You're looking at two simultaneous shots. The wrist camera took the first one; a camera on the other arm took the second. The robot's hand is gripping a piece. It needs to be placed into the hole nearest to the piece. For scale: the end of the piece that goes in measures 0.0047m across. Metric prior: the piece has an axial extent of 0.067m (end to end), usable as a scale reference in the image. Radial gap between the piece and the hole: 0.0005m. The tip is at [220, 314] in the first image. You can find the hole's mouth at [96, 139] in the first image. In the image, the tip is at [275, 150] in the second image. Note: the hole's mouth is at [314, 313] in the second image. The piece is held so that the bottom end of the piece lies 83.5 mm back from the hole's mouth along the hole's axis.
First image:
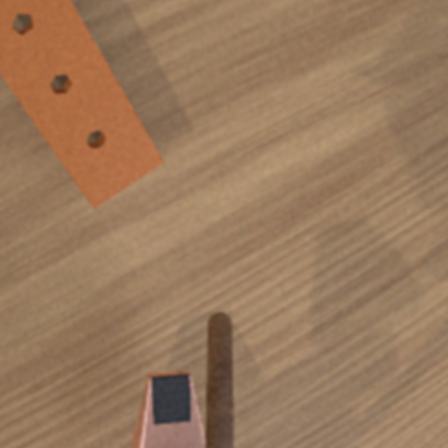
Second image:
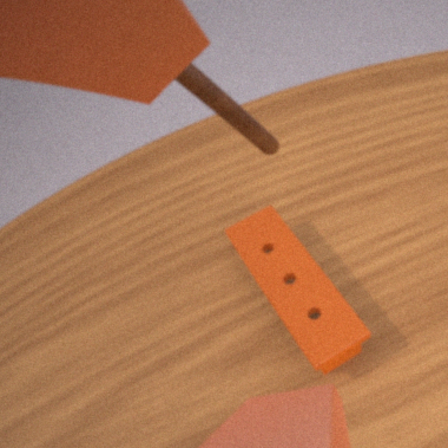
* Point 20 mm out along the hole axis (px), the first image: [117, 169]
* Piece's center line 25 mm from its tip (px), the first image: [219, 429]
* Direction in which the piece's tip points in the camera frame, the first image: [0.01, -0.67, 0.74]
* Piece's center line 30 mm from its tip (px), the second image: [192, 79]
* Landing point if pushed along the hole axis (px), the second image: [313, 313]
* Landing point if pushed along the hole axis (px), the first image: [94, 139]
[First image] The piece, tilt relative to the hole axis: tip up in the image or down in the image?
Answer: Up
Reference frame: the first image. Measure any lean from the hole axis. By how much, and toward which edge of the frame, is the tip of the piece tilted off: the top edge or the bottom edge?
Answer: 9° toward the top edge
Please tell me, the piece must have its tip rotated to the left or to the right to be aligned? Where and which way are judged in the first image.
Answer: To the left.
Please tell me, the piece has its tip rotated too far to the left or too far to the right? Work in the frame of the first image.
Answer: Too far to the right.
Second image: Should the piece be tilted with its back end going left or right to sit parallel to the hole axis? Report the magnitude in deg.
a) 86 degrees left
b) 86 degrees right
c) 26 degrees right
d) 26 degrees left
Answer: c
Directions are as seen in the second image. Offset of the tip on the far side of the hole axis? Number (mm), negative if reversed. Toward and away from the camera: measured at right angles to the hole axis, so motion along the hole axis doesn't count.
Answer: 0.1
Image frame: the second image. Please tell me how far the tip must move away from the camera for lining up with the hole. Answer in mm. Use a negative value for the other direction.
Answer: -0.1
